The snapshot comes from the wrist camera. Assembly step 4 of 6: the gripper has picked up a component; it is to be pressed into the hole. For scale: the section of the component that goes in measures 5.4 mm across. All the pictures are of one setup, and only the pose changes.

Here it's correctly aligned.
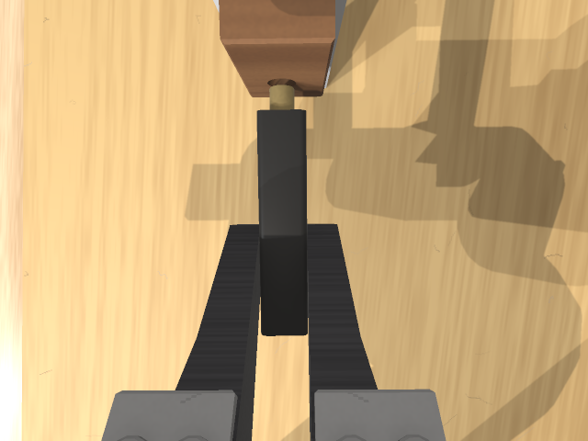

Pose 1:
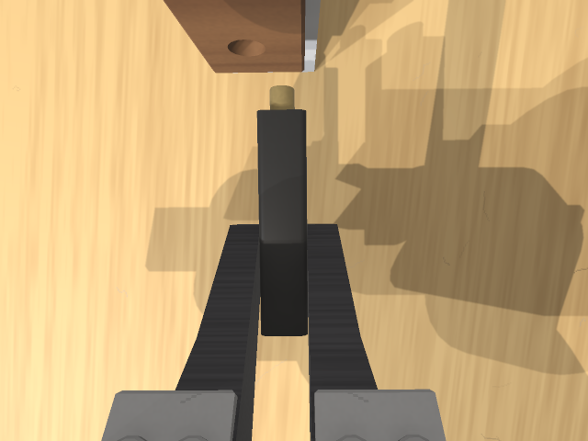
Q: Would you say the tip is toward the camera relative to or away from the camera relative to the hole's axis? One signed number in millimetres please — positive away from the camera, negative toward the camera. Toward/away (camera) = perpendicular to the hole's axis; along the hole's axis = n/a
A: 17.2
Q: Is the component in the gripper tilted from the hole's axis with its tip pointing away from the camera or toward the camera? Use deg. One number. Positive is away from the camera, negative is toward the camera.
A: 0.0

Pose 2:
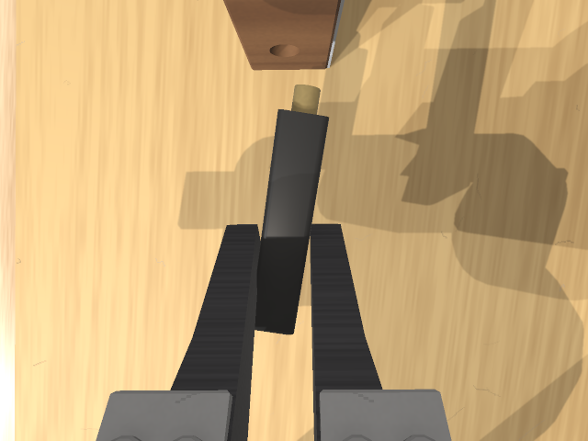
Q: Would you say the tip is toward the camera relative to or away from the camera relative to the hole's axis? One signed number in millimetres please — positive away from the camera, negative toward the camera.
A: -0.3
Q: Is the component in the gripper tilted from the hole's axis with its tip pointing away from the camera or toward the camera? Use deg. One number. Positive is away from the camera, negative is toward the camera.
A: -7.0

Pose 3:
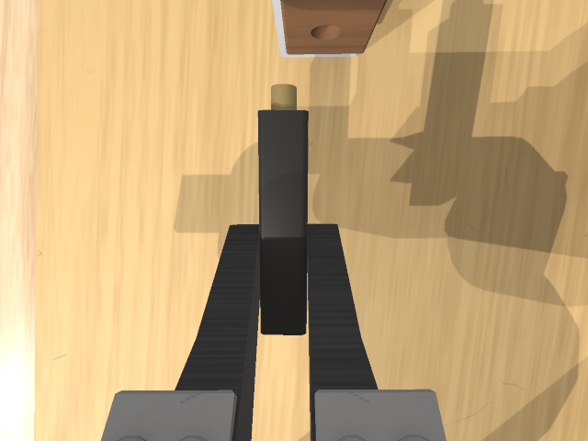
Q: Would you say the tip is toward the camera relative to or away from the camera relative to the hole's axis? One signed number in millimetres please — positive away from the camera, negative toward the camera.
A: 3.1
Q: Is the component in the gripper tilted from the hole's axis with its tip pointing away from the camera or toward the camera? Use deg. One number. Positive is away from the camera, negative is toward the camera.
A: -3.0

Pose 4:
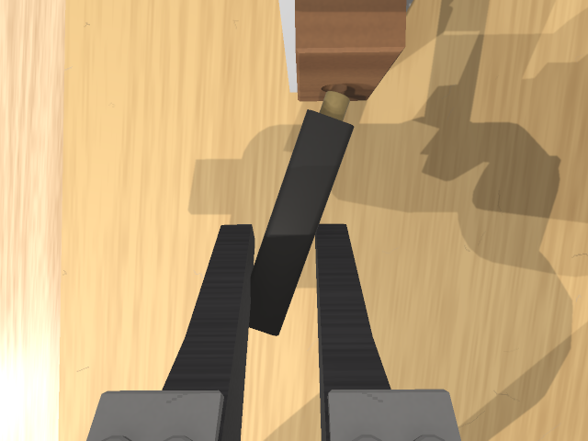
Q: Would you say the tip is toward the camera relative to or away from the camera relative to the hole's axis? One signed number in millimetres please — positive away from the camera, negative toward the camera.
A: -3.5

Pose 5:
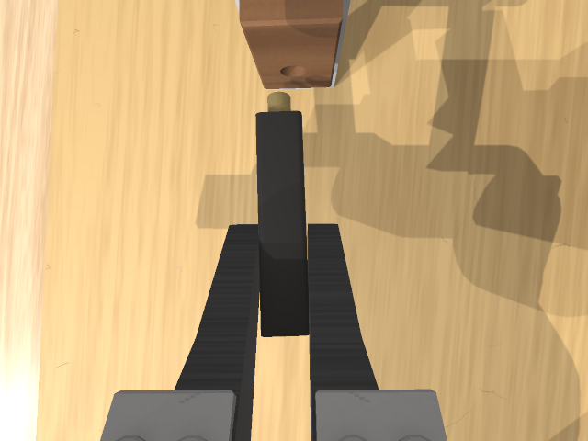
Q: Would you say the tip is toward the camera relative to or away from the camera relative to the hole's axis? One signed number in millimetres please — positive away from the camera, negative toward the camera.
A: -0.1
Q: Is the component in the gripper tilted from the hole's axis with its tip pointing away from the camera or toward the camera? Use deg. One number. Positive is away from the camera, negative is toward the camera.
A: 7.3

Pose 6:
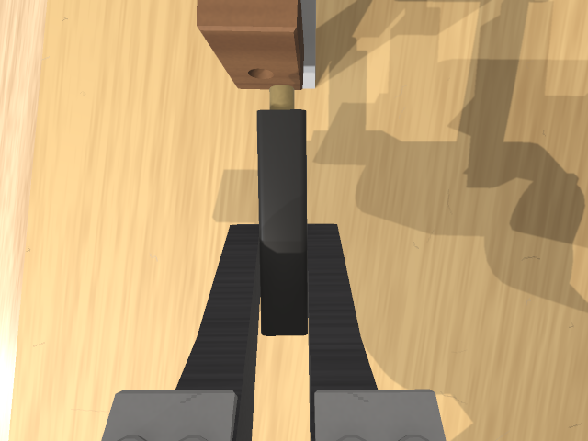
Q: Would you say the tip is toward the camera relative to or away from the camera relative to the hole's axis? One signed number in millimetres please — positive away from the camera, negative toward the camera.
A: -8.1
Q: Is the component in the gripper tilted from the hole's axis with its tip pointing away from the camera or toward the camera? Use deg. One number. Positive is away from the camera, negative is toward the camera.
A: -2.3

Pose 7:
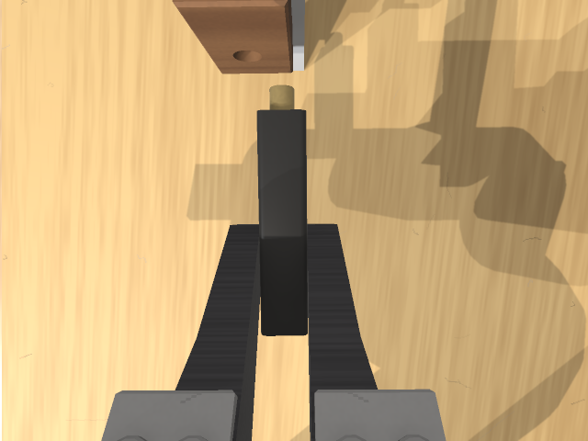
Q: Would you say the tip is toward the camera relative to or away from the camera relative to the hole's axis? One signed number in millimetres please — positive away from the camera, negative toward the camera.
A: -1.2
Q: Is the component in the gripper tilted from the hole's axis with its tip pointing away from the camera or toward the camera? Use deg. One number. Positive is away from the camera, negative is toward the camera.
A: 0.0
